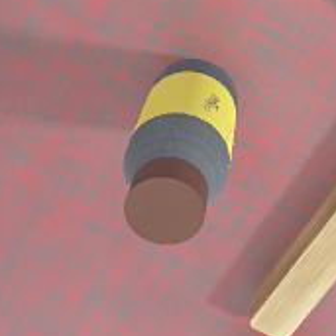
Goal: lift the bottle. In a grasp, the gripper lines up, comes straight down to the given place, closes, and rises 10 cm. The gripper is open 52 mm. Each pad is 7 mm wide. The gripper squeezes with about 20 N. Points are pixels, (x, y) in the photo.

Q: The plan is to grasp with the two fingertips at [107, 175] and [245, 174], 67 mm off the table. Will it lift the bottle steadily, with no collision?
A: Yes.
